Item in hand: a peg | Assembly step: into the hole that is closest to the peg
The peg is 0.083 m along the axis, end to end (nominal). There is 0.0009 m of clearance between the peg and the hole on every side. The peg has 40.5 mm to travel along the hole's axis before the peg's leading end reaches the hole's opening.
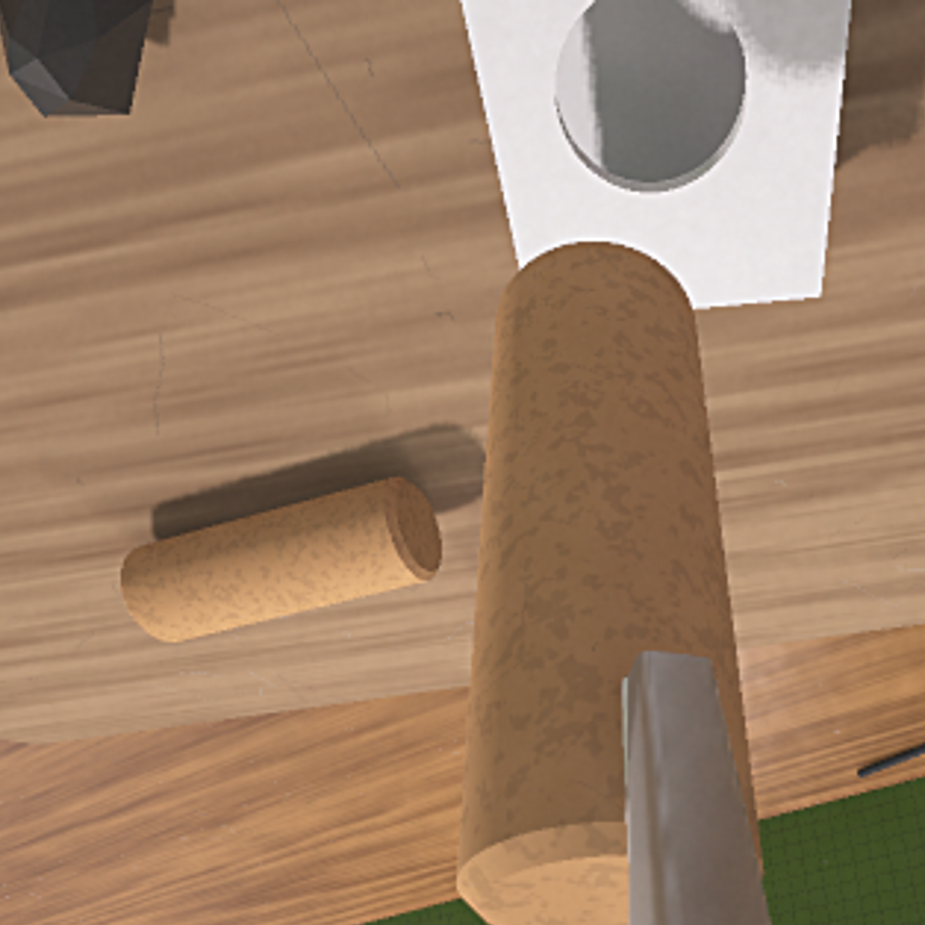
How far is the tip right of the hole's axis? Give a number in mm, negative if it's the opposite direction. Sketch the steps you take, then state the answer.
Tip at (596, 329), hole at (651, 96)
Gap along the axis ≈ 40.5 mm
Pushed straight in, it lands at (590, 165)
Its miss has a component of 66.0 px left
Scale that way ≈ 6.38 px/mm
Offset = 66.0 / 6.38 = 10.3 mm
Answer: -10.3

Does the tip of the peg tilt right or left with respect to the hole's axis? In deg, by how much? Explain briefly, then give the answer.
Tip at (596, 329)
50 mm back along its center line: (604, 615)
If it were straight, that would be at (607, 625)
The difference has a component of 1.4 px left
At about 9.11 px/mm, that's 1.4 / 9.11 = 0.2 mm
Its back end leans asin(0.2 / 50) = 0° that way
Answer: 0 degrees

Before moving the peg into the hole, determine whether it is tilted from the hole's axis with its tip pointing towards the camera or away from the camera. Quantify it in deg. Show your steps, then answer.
If it were straight, the peg would be seen about 37° from end-on
It's seen about 35° from end-on
Its back end leans 37 - 35 = 2° towards the camera, so its tip points away from the camera
Answer: Away, 2 degrees

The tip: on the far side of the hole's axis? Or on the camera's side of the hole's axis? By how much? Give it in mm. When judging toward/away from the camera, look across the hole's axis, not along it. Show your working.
Tip at (596, 329), hole at (651, 96)
Gap along the axis ≈ 40.5 mm
Pushed straight in, it lands at (590, 165)
Its miss has a component of 64.6 px away from the camera
Scale that way ≈ 6.78 px/mm
Offset = 64.6 / 6.78 = 9.5 mm
Answer: Far side, 9.5 mm
